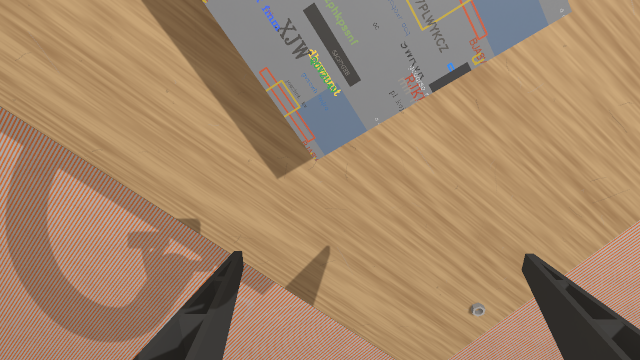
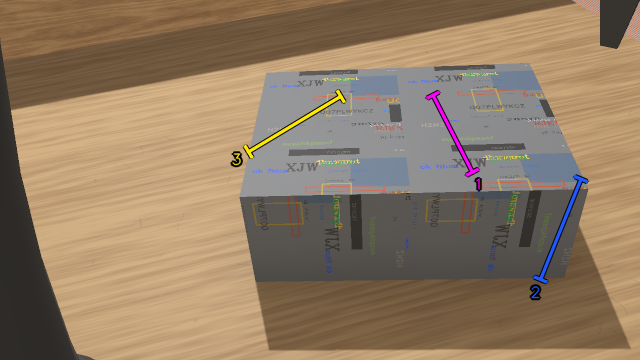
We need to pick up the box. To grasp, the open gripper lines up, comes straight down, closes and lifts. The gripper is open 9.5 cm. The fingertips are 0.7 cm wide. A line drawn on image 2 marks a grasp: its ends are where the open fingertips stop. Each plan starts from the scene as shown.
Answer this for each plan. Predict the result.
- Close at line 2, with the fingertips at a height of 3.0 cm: It slips out as the fingers close.
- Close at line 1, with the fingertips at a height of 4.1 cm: A finger hits the box on the way in.
